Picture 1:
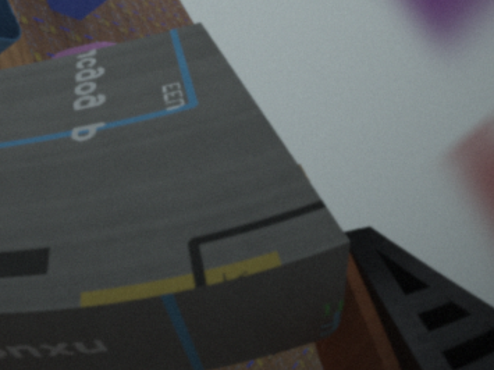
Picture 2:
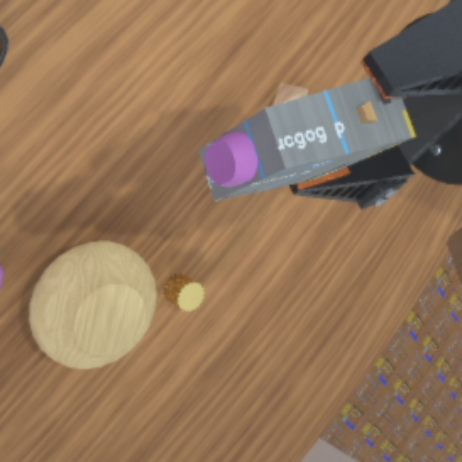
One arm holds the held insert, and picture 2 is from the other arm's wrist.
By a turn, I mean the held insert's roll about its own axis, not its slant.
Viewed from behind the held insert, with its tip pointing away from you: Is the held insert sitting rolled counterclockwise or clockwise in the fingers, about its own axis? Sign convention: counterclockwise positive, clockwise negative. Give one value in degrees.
15.8
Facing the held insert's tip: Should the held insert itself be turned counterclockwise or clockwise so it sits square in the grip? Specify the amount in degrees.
15.8° counterclockwise
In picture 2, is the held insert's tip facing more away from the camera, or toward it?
Toward
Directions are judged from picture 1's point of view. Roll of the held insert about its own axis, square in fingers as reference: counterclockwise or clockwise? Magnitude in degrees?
15.8° counterclockwise
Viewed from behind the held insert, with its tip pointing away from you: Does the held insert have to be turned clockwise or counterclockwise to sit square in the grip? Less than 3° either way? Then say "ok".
Clockwise
